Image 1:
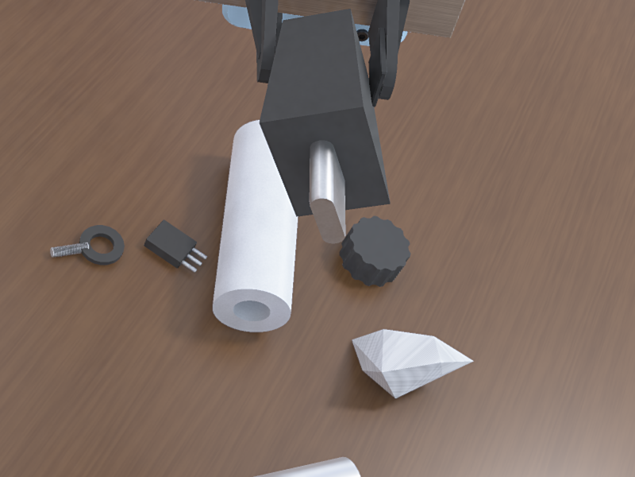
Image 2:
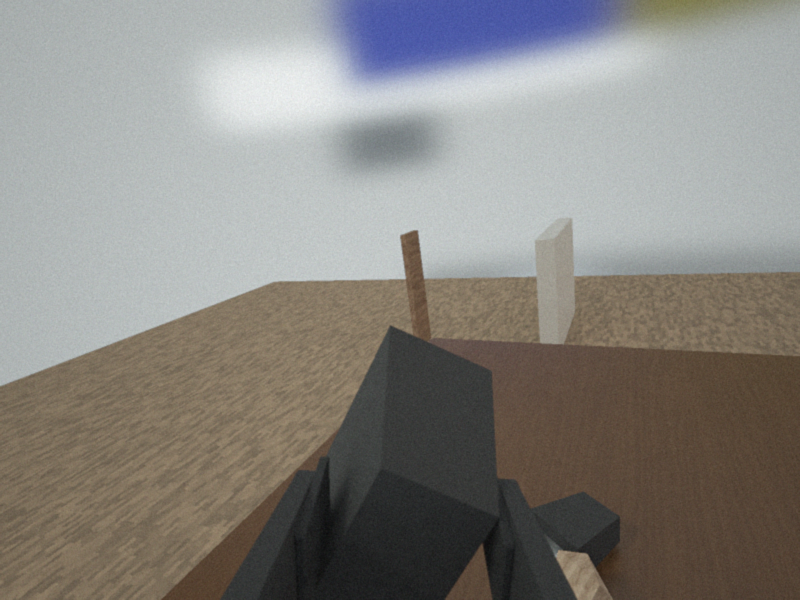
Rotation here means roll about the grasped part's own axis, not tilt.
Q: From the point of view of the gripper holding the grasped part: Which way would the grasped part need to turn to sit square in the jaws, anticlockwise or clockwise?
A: anticlockwise
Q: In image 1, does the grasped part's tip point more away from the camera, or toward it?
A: toward
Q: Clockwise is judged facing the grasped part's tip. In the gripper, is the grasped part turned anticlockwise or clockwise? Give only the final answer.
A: anticlockwise
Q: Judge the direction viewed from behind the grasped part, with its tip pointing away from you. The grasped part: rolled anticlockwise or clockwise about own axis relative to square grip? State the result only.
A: clockwise
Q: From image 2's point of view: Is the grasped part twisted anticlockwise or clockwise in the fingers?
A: clockwise
